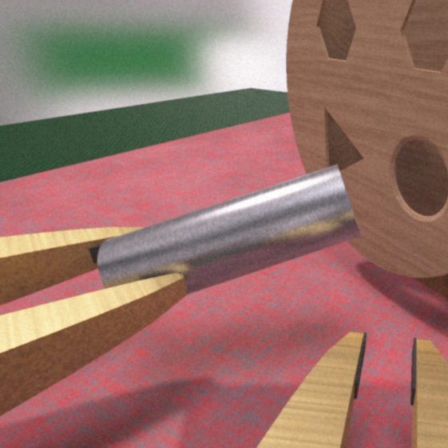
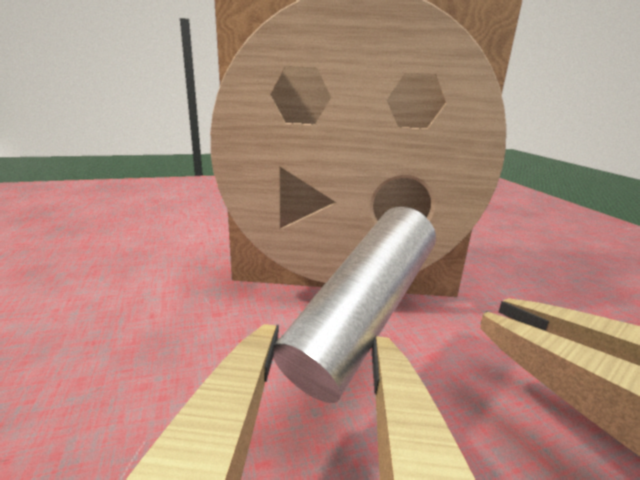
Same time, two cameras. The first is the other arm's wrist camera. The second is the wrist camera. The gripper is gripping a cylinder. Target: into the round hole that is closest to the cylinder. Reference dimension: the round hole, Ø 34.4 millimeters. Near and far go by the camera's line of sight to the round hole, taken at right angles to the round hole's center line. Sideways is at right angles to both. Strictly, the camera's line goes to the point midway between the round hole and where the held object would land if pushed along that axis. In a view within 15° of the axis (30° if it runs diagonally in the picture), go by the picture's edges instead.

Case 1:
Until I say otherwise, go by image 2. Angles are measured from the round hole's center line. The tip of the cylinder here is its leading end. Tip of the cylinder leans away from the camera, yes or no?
No

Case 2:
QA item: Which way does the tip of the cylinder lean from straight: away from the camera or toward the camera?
The tip leans 4° toward the camera.

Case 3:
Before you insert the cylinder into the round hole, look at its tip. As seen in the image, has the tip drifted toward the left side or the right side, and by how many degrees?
The right side, 34 degrees

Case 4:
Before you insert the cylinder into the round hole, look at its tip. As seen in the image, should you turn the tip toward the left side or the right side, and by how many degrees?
The left side, 34 degrees

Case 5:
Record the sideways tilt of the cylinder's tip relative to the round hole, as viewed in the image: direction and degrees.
Right, 34°

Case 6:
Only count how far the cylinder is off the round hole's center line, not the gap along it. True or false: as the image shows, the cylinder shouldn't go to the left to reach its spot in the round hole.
True

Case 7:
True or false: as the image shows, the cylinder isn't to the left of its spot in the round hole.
False

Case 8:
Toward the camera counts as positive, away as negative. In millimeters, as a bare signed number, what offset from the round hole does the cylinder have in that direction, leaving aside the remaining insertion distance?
-0.9

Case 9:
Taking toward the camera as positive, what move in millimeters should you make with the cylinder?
0.9 mm
